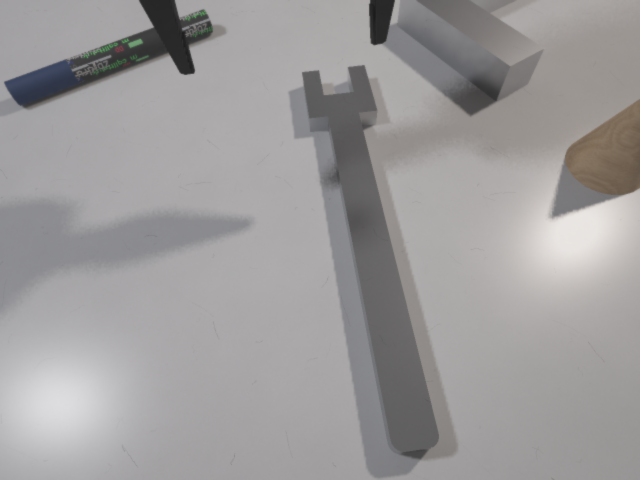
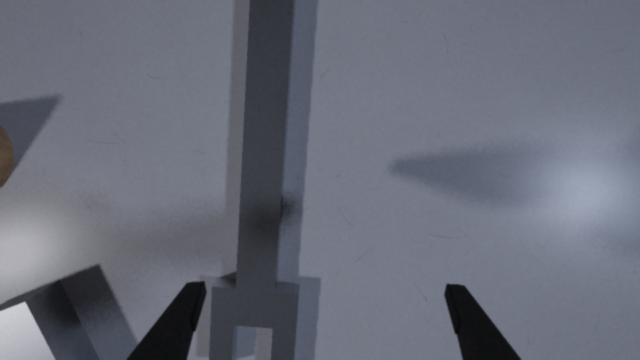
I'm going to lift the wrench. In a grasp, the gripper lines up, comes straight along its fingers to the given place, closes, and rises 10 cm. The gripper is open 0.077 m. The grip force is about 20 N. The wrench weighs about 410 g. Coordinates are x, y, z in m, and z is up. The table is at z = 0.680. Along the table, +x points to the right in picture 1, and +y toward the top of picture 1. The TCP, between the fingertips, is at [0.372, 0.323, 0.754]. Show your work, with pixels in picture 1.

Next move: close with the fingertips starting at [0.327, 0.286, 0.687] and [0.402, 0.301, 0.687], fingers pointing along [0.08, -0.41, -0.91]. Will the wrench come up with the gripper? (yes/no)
Open fingertips: [208, 219] and [352, 193]
Their height above the table: 0.007 m
Way in: a finger hits the wrench at [352, 183].
Answer: no
